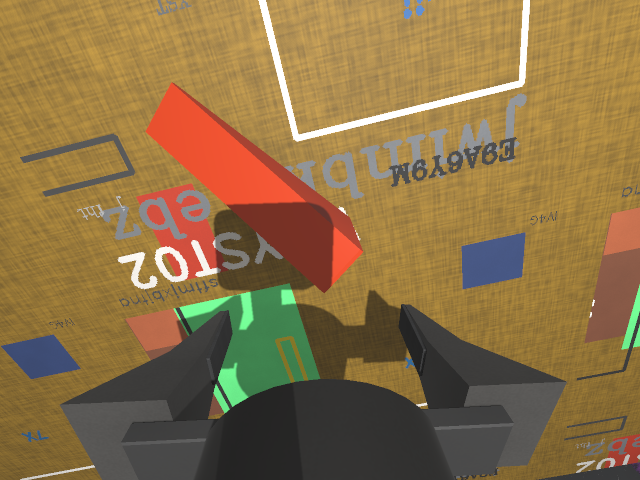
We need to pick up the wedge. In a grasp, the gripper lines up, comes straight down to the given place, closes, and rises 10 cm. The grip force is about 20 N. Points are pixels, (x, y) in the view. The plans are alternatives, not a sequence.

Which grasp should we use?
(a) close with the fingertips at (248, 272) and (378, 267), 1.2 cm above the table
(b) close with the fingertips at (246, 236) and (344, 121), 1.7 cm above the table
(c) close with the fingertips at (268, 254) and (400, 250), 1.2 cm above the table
(b)

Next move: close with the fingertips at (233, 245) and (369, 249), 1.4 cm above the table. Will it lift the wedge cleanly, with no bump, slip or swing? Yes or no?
No

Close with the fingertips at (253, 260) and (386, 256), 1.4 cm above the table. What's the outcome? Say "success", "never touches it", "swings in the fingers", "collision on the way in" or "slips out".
slips out
